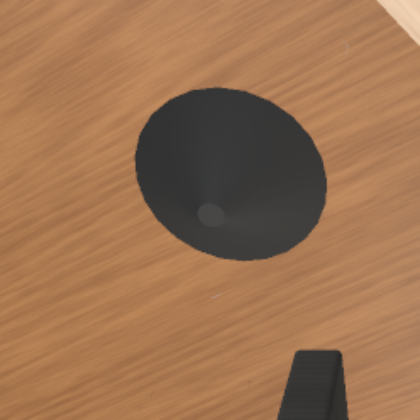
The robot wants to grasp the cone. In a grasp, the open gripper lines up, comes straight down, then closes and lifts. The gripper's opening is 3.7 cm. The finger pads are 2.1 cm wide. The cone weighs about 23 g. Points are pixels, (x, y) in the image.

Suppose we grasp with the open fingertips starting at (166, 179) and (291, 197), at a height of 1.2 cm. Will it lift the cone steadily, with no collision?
No.
